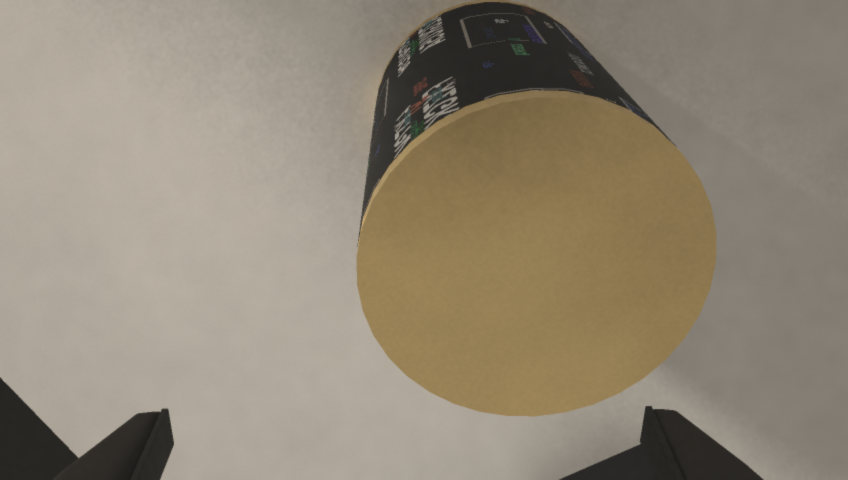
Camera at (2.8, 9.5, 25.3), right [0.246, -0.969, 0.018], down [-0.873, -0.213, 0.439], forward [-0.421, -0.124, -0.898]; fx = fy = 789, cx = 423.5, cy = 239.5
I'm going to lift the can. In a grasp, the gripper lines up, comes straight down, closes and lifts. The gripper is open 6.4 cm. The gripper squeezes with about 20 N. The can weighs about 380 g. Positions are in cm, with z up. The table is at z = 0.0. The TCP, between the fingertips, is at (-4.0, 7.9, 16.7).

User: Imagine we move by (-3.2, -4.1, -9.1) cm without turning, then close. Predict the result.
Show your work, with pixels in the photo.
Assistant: Open fingertips: (407, 323) and (649, 323)
Their height above the table: 7.6 cm
Way in: clear.
The fingers overlap it by 3.4 cm from their tips.
They meet a corner or a slope.
That's too steep for friction to hold.
Answer: It slips out as the fingers close.

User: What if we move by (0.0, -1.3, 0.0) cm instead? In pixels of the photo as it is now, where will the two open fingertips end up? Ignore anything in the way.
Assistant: (267, 443) and (730, 440)
